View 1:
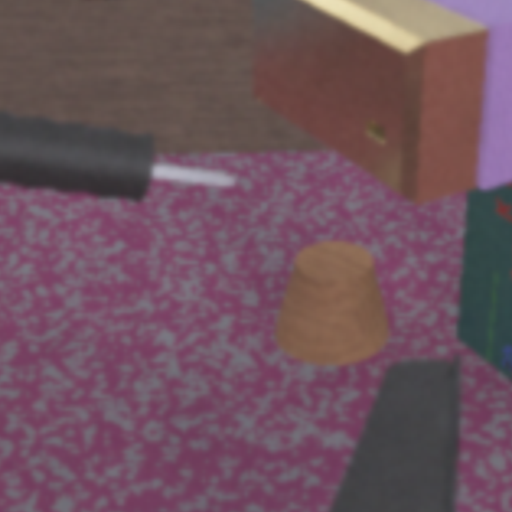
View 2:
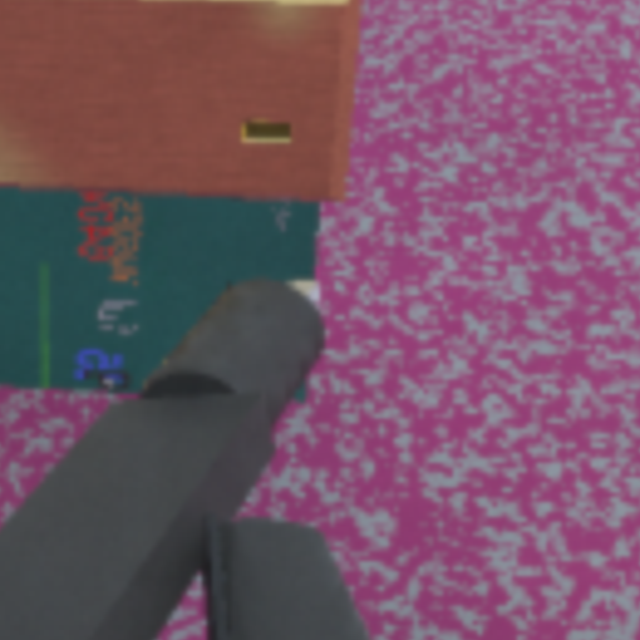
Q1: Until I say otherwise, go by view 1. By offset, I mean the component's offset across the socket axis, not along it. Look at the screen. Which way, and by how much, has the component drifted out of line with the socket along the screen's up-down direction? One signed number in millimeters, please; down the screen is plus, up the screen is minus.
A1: +2 mm

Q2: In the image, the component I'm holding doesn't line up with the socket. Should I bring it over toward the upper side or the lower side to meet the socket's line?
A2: upper

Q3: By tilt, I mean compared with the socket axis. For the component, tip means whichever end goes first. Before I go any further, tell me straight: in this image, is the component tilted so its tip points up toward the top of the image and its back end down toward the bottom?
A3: No

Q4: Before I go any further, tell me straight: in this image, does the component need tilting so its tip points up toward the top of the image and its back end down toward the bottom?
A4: Yes

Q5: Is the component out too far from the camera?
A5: No

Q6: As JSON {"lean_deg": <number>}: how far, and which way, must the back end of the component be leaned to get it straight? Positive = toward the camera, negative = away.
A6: {"lean_deg": 7}

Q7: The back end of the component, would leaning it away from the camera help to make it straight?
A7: No
